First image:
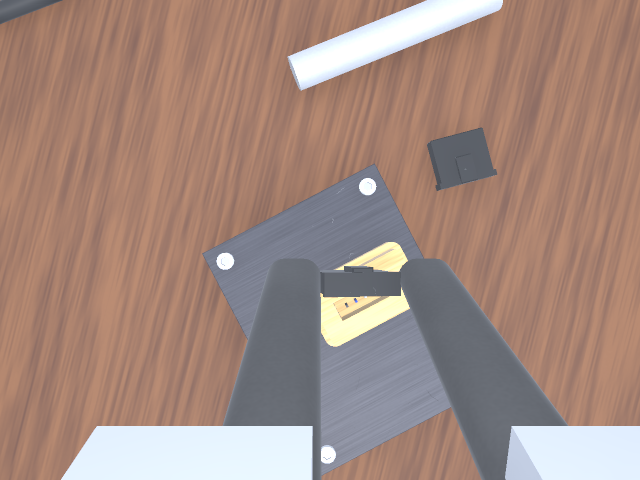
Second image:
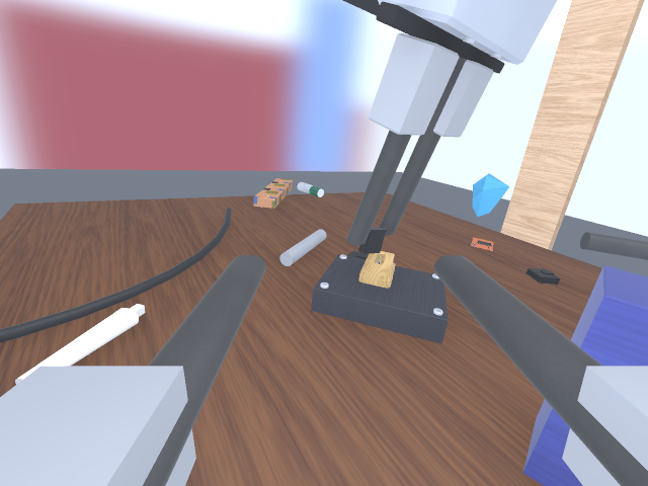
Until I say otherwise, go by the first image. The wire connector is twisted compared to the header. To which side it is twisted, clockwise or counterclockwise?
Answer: Clockwise
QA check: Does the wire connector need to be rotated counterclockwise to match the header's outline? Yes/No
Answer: Yes
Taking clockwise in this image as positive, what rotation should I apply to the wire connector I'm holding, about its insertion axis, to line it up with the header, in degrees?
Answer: -27.7°
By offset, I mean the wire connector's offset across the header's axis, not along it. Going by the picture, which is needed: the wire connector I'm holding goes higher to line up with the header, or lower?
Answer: lower
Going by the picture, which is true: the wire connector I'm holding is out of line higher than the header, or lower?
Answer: higher
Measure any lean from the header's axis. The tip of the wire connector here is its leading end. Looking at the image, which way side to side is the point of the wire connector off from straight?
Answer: Left
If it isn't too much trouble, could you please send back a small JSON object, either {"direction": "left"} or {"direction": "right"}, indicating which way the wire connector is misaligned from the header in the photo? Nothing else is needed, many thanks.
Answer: {"direction": "left"}
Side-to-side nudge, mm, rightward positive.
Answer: 6 mm
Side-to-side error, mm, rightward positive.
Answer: -6 mm
